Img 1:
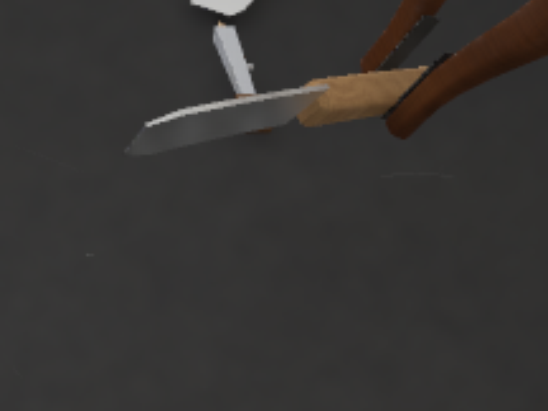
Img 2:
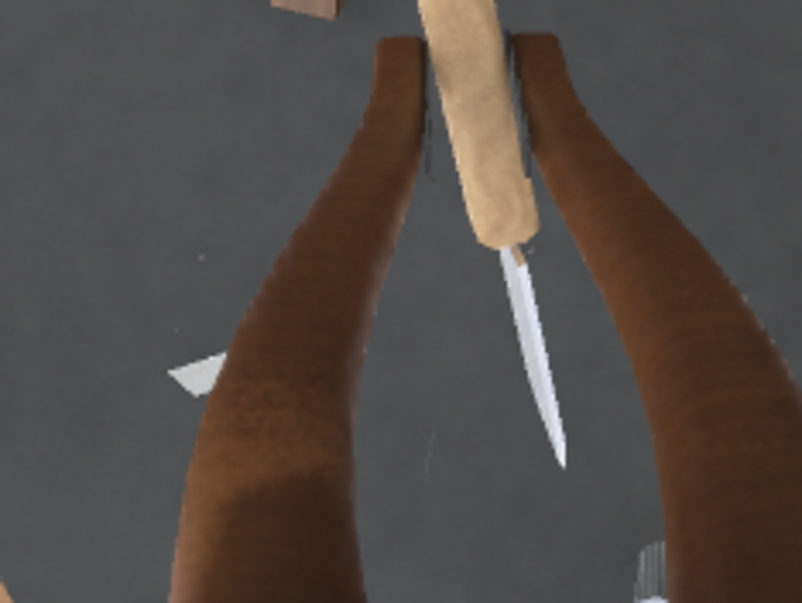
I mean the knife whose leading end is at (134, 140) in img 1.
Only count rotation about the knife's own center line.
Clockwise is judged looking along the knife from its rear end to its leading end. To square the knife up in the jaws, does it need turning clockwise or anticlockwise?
clockwise
